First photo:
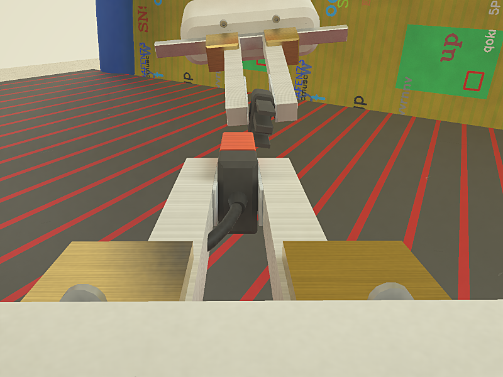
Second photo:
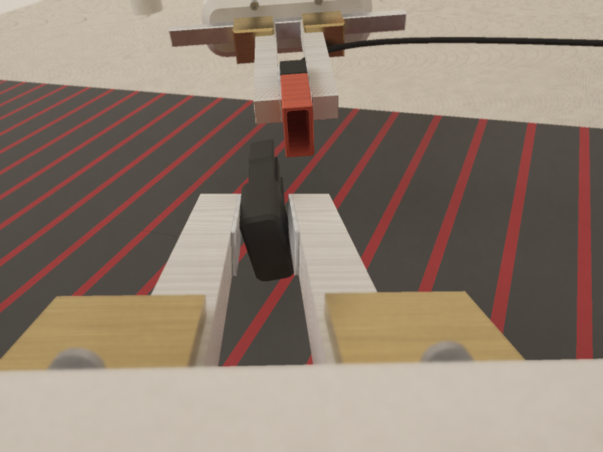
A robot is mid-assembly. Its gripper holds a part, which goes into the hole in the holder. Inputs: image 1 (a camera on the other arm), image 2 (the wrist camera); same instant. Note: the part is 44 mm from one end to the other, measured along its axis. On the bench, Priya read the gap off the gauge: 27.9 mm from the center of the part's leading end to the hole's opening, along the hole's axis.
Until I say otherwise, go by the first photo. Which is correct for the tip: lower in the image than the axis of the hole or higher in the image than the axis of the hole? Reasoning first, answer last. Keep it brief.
Tip at x=264, y=129, hole at x=237, y=160
Gap along the axis ≈ 27.9 mm
Pushed straight in, it lands at x=269, y=143
Its miss has a component of 16.7 px up in the image
Scale that way ≈ 2.62 px/mm
Offset = 16.7 / 2.62 = 6.4 mm
So: higher

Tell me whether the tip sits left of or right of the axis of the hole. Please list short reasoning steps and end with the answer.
Tip at x=264, y=129, hole at x=237, y=160
Gap along the axis ≈ 27.9 mm
Pushed straight in, it lands at x=269, y=143
Its miss has a component of 31.0 px right
Scale that way ≈ 2.69 px/mm
Offset = 31.0 / 2.69 = 11.5 mm
So: right

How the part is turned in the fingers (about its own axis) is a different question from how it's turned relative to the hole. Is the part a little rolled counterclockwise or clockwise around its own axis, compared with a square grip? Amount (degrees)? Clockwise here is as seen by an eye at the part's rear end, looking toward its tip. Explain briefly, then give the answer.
Across its tip, its midline runs from x=255, y=128 to x=272, y=130
Square in the fingers, that would run from x=255, y=130 to x=272, y=129
So it's rolled about 13° counterclockwise
So: counterclockwise, 13°

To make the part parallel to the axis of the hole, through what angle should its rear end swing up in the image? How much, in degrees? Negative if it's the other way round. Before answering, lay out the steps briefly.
Tip at x=264, y=129
30 mm back along its center line: x=260, y=115
If it were straight, that would be at x=260, y=118
The difference has a component of 3.5 px up in the image
At about 1.99 px/mm, that's 3.5 / 1.99 = 1.8 mm
Its rear end leans asin(1.8 / 30) = 3° that way, so its tip points down in the image
So: -3

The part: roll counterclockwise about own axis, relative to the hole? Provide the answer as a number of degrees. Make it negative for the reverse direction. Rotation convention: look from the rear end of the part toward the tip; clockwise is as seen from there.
+8

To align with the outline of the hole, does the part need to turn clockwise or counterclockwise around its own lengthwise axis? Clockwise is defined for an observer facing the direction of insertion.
clockwise
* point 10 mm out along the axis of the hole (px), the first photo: x=237, y=154
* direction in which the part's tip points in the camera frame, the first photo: [0.02, 0.36, -0.93]
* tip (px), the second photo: x=267, y=162
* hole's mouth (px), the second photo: x=298, y=132
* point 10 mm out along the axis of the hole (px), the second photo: x=300, y=147
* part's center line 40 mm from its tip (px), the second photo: x=267, y=242
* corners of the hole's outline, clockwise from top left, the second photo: x=286, y=111, x=308, y=109, x=310, y=152, x=289, y=154
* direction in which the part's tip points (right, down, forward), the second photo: [-0.05, -0.61, 0.79]
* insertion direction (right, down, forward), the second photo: [-0.05, -0.65, 0.76]
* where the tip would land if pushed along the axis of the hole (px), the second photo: x=266, y=119

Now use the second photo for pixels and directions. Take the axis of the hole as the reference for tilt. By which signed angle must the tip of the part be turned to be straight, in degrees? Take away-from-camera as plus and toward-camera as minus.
-3°

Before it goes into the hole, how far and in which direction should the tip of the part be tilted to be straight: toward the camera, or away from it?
3° toward the camera
